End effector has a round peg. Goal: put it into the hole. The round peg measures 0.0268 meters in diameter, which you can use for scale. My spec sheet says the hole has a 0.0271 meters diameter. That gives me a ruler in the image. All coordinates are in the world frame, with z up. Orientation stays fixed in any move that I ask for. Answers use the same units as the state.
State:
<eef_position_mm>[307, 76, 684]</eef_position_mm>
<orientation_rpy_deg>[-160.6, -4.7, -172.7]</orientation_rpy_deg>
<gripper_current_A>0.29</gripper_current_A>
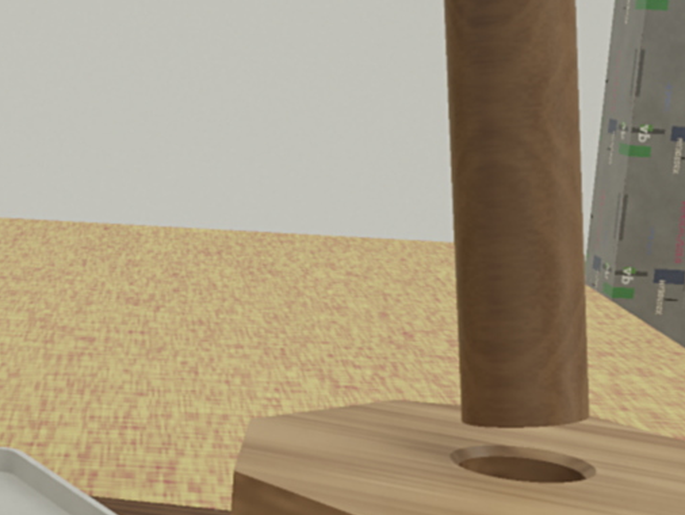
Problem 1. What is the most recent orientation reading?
[-160.6, -4.7, -172.7]
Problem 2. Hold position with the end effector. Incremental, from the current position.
[0, 0, 0]
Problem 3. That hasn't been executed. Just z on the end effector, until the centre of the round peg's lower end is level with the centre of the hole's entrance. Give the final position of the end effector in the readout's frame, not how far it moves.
[307, 76, 674]
